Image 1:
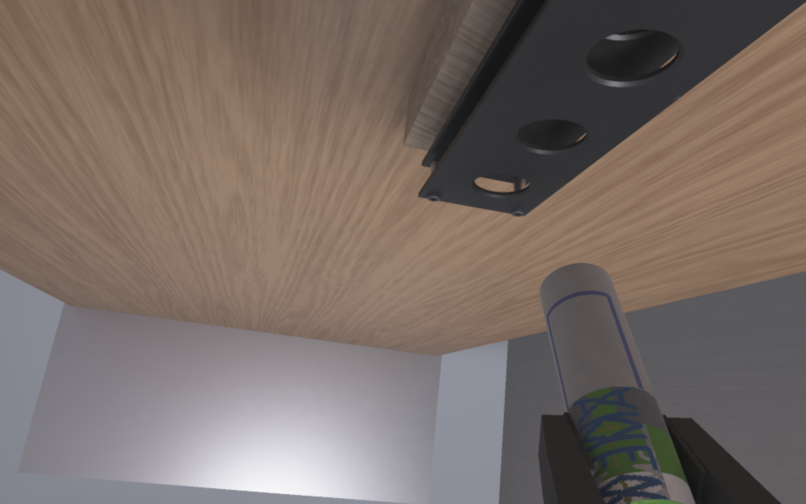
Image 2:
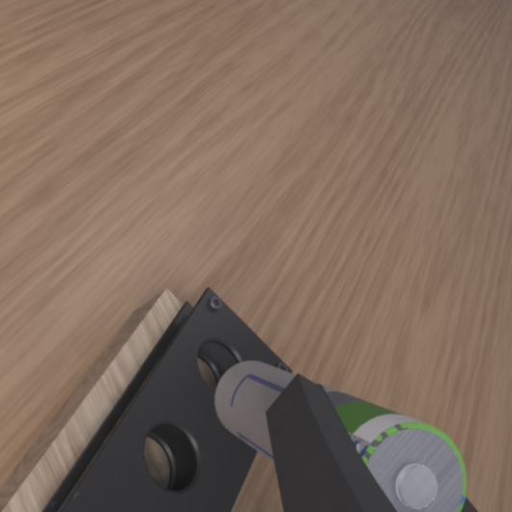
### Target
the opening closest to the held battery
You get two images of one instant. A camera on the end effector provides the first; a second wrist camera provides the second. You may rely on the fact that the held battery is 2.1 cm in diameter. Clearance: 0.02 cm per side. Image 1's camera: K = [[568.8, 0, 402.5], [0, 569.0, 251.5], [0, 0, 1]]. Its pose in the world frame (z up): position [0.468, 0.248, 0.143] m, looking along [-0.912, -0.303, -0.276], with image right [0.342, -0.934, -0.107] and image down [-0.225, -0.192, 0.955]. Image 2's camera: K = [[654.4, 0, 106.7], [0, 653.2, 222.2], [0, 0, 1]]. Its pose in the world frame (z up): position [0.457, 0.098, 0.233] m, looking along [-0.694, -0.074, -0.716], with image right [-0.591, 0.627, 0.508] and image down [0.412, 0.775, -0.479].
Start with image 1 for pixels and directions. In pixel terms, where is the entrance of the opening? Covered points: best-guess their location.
x=551, y=137

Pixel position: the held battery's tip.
x=575, y=288

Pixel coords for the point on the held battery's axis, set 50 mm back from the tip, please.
x=619, y=438

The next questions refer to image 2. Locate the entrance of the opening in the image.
x=172, y=455

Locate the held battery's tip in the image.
x=250, y=398

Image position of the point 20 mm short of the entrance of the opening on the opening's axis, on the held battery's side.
x=210, y=441

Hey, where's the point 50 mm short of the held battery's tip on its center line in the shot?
x=349, y=451

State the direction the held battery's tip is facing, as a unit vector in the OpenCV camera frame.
[-0.18, 0.06, 0.98]

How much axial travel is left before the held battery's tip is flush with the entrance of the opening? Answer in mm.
49 mm

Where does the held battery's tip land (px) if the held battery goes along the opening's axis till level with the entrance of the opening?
x=152, y=441

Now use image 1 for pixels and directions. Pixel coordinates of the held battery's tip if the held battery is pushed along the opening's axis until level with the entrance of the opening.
x=578, y=141

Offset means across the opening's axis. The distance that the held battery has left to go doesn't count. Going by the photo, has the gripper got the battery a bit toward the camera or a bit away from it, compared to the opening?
A bit away from the camera, 2 mm.

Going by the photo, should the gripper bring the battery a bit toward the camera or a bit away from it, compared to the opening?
A bit toward the camera, 2 mm.

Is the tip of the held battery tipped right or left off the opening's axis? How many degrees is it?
Left, 11°

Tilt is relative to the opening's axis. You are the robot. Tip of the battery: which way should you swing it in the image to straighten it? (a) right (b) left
a

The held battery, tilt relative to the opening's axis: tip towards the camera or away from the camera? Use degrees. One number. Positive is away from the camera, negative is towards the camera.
33

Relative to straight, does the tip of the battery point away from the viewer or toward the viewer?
away

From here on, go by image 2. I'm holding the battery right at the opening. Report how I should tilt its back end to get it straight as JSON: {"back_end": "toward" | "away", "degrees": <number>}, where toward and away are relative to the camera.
{"back_end": "away", "degrees": 29}

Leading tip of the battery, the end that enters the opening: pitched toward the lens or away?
Away
